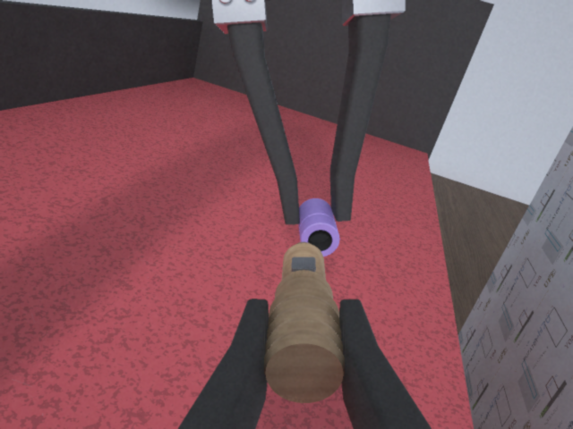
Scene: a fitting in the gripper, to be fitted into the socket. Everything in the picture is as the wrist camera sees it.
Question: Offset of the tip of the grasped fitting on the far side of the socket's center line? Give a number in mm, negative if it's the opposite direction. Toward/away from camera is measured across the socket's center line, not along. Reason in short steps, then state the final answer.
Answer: Leading end at (303, 251), socket at (320, 240)
Gap along the axis ≈ 8.9 mm
Pushed straight in, it lands at (302, 239)
Its miss has a component of 3.9 px toward the camera
Scale that way ≈ 2.32 px/mm
Offset = 3.9 / 2.32 = 1.7 mm
Final answer: -1.7
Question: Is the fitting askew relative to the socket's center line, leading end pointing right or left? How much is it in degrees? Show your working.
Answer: Leading end at (303, 251)
50 mm back along its center line: (304, 346)
If it were straight, that would be at (315, 350)
The difference has a component of 10.8 px left
At about 3.92 px/mm, that's 10.8 / 3.92 = 2.8 mm
Its back end leans asin(2.8 / 50) = 3° that way, so its leading end points right
Final answer: right, 3°
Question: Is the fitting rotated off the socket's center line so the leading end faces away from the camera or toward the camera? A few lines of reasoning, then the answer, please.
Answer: If it were straight, the fitting would be seen about 31° from end-on
It's seen about 29° from end-on
Its back end leans 31 - 29 = 2° toward the camera, so its leading end points away from the camera
Final answer: away
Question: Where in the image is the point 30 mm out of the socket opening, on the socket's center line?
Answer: (329, 286)
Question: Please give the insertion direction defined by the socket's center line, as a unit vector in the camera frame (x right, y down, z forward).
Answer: [-0.03, -0.43, 0.90]
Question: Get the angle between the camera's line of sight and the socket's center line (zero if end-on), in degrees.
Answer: 29°
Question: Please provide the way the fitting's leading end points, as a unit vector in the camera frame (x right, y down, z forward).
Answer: [0.03, -0.40, 0.91]
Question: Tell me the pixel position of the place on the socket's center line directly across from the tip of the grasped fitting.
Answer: (322, 252)
